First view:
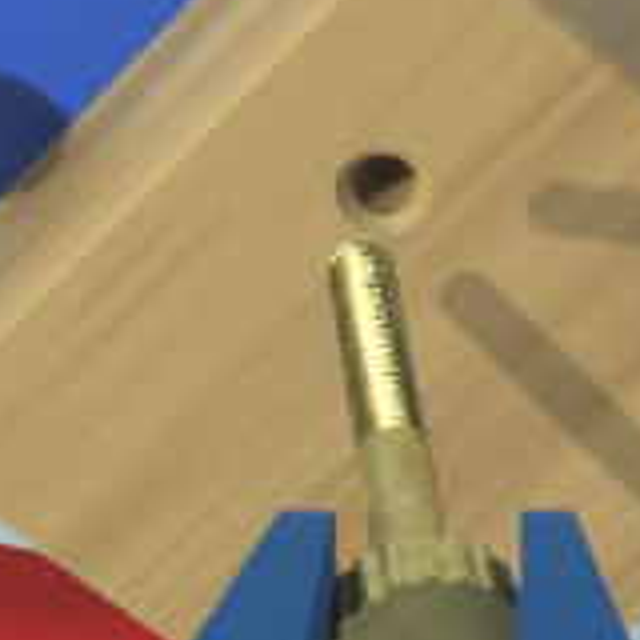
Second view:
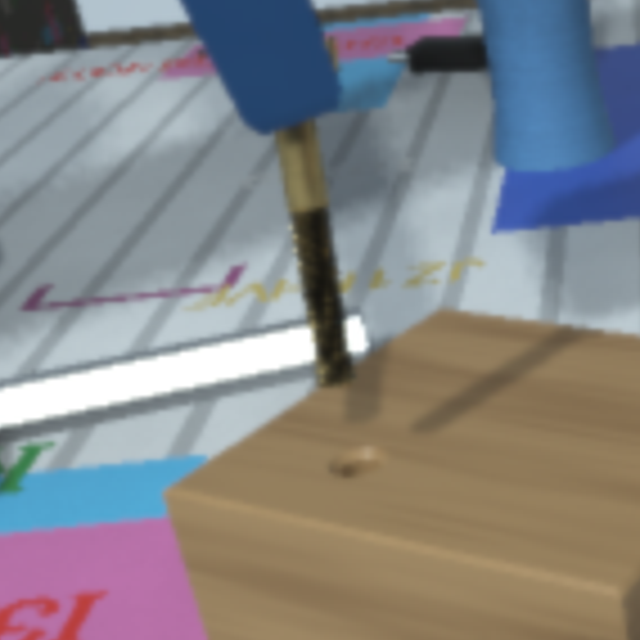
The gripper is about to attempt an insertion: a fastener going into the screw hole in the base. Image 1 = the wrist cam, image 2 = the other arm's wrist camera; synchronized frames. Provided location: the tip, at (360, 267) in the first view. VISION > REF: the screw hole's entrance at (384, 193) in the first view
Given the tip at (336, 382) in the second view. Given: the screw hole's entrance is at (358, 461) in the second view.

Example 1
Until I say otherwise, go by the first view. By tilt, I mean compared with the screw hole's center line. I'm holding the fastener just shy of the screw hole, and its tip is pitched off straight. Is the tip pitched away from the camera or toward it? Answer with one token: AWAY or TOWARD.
TOWARD
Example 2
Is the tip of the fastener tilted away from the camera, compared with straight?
No
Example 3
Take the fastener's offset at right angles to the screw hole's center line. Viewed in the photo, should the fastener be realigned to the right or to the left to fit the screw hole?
Right
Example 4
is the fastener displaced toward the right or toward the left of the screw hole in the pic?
toward the left
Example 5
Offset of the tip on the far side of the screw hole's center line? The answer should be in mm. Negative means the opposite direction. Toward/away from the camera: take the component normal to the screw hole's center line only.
0
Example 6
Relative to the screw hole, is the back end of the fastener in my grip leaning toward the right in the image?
Yes
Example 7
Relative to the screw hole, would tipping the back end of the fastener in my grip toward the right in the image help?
No
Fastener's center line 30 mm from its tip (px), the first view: (423, 620)
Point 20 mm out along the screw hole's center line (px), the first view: (363, 373)
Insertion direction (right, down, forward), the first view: [0.00, -0.48, 0.88]
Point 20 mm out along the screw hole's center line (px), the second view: (315, 278)
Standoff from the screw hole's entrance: 9 mm
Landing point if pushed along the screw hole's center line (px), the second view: (356, 465)
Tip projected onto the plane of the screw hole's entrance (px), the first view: (370, 188)
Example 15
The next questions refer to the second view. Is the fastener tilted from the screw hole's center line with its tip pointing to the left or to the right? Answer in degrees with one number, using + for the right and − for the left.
-4
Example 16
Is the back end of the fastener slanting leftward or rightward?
It slants rightward.
